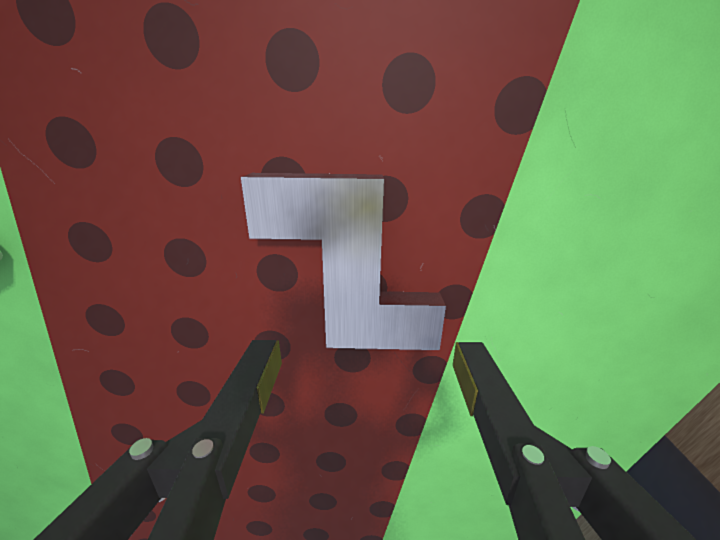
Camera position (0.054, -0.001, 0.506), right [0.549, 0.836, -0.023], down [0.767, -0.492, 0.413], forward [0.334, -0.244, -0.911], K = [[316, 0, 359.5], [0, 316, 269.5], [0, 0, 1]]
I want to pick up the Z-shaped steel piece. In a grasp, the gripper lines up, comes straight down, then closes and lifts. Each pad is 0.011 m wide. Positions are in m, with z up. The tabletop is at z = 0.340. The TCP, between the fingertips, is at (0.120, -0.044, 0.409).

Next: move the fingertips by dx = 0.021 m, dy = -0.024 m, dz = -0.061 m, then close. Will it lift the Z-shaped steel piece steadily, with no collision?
No

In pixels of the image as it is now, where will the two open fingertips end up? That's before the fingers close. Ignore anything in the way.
(297, 327) and (407, 328)

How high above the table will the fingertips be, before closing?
0.009 m

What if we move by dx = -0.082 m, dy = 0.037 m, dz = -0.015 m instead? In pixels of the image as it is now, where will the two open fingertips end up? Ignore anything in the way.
(218, 90) and (430, 89)

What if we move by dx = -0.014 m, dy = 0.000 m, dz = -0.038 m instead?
(282, 280) and (420, 281)

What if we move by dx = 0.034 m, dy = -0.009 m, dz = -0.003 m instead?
(314, 409) and (467, 412)

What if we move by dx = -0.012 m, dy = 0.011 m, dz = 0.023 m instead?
(263, 357) and (489, 360)

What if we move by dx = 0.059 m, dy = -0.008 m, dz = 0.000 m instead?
(348, 448) and (495, 450)

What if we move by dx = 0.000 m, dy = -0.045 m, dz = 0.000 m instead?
(197, 397) and (355, 400)

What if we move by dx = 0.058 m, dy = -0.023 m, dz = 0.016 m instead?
(315, 494) and (475, 498)
